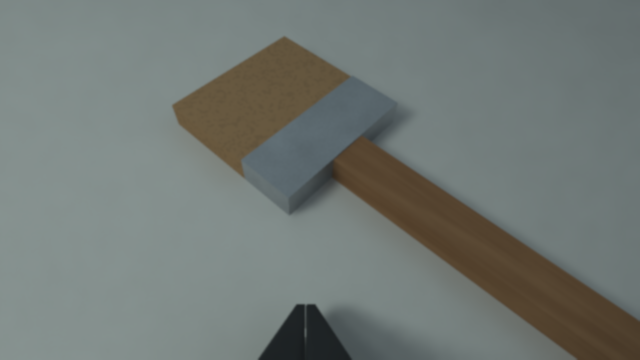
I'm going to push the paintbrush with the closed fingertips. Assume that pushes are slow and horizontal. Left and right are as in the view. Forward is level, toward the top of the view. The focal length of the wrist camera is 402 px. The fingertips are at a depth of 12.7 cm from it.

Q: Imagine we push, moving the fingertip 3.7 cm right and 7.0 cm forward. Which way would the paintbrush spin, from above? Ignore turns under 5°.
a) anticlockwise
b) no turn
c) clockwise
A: a
